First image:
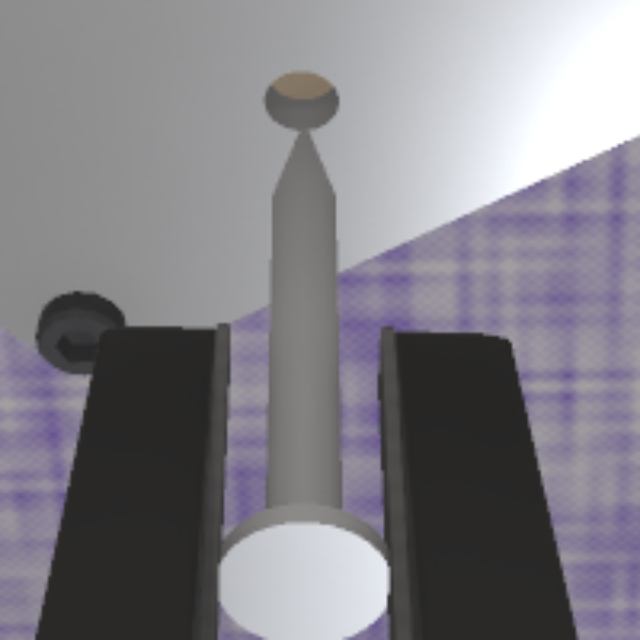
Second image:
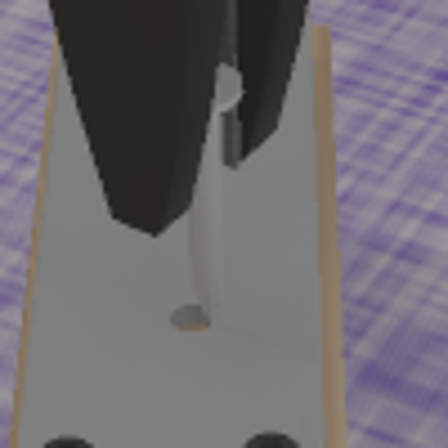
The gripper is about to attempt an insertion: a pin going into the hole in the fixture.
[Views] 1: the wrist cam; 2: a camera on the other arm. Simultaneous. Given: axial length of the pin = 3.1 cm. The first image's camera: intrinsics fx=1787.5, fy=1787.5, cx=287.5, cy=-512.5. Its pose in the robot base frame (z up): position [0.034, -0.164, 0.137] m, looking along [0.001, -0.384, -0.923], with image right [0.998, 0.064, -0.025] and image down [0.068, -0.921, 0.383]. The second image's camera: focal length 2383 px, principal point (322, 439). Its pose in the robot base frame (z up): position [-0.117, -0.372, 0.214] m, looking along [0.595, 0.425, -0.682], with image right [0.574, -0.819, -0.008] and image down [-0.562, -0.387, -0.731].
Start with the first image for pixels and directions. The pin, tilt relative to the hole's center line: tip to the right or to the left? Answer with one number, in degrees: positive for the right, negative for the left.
-1
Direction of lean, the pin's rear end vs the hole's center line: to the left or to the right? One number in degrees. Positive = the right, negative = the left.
1
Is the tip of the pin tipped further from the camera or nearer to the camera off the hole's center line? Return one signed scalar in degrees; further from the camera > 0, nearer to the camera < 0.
0
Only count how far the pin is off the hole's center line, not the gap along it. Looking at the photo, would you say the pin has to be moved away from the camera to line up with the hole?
No
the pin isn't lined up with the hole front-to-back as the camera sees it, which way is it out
back, away from the camera
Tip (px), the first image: (304, 131)
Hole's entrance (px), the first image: (301, 101)
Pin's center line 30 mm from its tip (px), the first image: (304, 565)
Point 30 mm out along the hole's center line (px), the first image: (290, 531)
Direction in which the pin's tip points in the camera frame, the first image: [0.01, -0.38, 0.93]
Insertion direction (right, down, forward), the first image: [0.03, -0.38, 0.92]
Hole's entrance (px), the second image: (192, 318)
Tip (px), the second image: (210, 323)
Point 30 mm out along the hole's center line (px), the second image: (178, 90)
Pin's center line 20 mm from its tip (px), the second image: (203, 173)
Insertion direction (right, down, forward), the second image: [0.01, 0.73, 0.68]
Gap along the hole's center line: 0.2 mm
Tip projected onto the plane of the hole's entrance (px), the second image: (210, 324)
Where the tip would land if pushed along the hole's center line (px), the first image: (304, 129)
